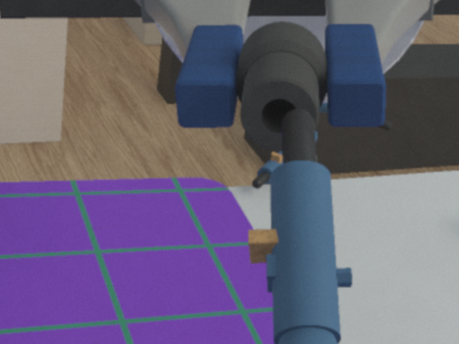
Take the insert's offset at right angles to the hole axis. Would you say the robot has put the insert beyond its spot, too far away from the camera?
No

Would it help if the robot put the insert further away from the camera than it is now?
Yes

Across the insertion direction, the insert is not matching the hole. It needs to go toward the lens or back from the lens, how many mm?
Back from the lens, 1.1 mm.

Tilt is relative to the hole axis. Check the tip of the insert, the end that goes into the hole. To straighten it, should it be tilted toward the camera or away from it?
Away from it

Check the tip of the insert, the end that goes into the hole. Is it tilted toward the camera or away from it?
Toward the camera

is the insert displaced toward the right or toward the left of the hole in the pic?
toward the right

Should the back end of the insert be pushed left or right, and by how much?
Left, 3°
